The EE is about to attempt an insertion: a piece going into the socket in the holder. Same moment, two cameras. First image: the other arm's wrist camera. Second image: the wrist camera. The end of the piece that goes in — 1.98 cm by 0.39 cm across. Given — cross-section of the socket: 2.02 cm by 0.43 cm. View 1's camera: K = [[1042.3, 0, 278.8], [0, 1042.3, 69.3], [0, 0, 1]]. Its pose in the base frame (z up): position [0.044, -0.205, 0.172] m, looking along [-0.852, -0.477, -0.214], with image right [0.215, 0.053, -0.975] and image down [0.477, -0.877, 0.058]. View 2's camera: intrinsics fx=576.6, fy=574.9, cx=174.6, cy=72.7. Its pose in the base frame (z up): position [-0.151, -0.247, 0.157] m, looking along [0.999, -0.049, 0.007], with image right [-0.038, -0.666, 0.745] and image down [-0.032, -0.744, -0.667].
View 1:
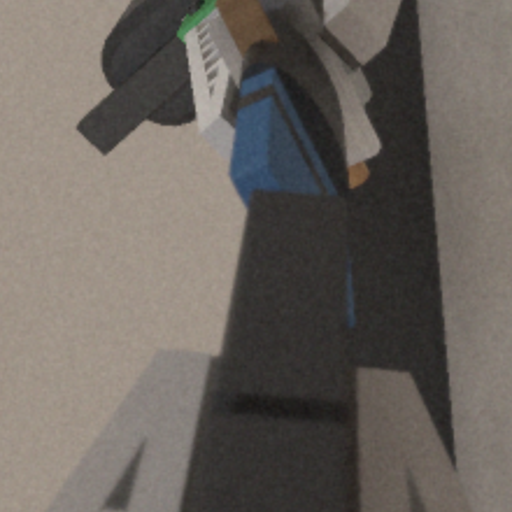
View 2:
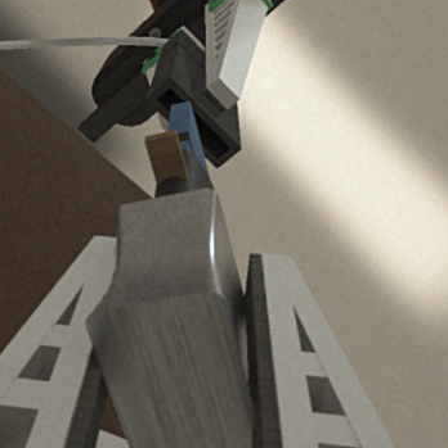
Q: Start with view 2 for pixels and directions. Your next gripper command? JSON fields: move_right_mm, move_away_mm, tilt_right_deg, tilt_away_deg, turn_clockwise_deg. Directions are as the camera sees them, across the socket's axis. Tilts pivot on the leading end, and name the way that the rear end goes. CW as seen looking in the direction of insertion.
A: {"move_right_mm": 0.0, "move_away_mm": 0.0, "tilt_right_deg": -1, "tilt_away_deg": 2, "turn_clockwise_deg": -30}
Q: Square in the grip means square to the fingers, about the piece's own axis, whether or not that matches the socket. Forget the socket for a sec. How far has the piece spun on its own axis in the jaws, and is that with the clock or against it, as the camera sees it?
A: 18 degrees against the clock
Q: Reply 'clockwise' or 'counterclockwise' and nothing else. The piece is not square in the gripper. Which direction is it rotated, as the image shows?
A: counterclockwise
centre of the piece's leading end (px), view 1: [293, 255]
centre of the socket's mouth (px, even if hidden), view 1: [287, 318]
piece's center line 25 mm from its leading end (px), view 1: [294, 147]
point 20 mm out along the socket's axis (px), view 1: [297, 209]
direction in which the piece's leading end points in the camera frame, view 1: [-0.02, 0.34, -0.94]
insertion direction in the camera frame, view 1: [-0.06, 0.34, -0.94]
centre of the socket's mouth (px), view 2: [194, 124]
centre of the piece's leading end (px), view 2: [192, 144]
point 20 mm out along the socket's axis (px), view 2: [190, 166]
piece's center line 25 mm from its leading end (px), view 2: [190, 207]
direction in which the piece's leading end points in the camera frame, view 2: [0.04, -0.30, 0.95]
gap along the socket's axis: 10 mm
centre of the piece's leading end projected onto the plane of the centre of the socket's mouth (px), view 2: [194, 124]
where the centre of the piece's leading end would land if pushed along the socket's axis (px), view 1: [287, 317]
